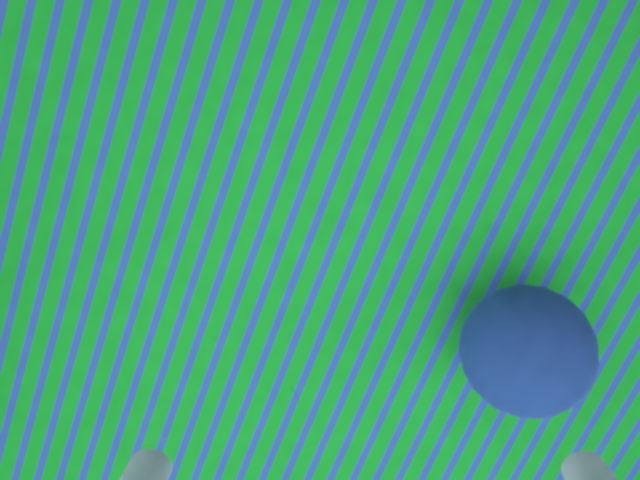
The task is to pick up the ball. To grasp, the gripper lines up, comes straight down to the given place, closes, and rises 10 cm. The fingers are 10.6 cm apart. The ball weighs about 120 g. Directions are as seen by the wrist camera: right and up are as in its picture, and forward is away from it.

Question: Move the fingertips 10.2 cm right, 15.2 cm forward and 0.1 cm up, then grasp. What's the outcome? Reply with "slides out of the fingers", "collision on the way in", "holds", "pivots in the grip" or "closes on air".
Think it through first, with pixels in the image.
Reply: Open fingertips: (432, 350) and (627, 351)
Their height above the table: 3.7 cm
Way in: clear.
The fingers overlap it by 3.5 cm from their tips.
Width at the pads: 7.1 cm
Once gripped, the pads press on it about 15° from head-on.
Weight: about 120 g
Center of mass: (526, 350), 0.1 cm horizontally from the middle of where it's gripped
The pads can hold that.
Answer: holds

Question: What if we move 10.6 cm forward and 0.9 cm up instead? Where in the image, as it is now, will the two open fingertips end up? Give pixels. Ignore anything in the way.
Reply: (233, 354) and (461, 354)
